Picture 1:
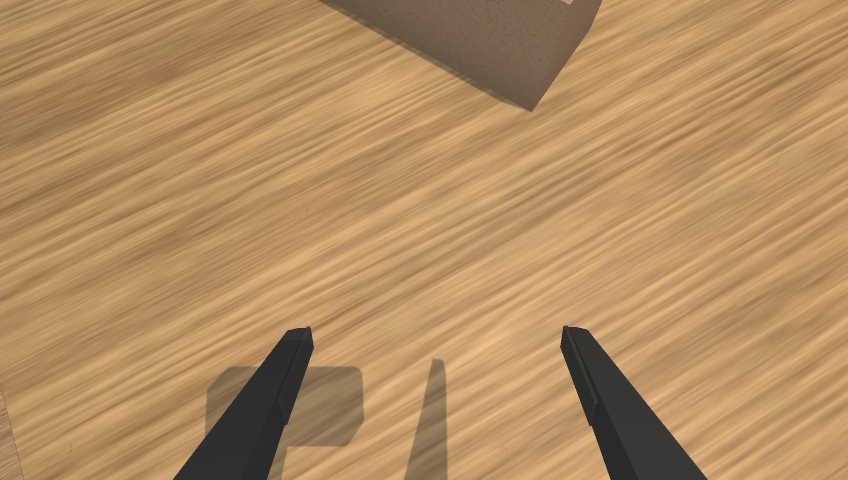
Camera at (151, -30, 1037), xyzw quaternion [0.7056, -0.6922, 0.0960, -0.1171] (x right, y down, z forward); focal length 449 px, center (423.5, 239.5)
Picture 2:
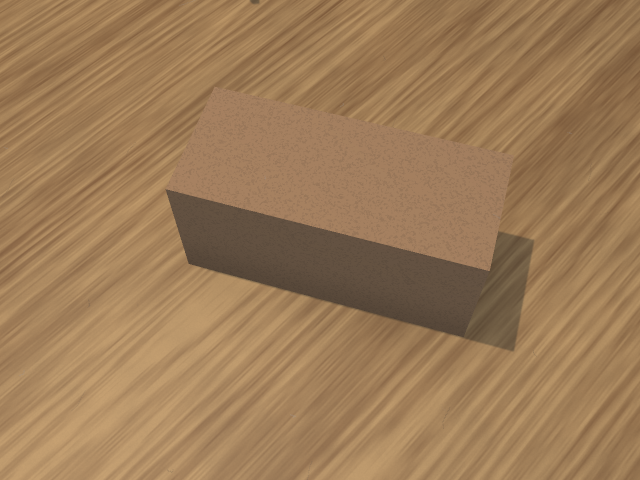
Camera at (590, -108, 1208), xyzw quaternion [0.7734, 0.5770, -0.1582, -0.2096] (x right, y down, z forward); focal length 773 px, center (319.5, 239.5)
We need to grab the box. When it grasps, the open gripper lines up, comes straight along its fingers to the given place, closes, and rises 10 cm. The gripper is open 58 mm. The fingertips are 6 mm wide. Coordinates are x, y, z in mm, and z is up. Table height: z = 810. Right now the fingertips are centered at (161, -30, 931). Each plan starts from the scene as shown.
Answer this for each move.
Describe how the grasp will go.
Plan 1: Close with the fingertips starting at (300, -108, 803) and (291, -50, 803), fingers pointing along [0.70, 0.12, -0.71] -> A finger hits the table on the way in.
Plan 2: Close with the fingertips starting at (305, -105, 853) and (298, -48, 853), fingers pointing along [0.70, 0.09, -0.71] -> It slips out as the fingers close.
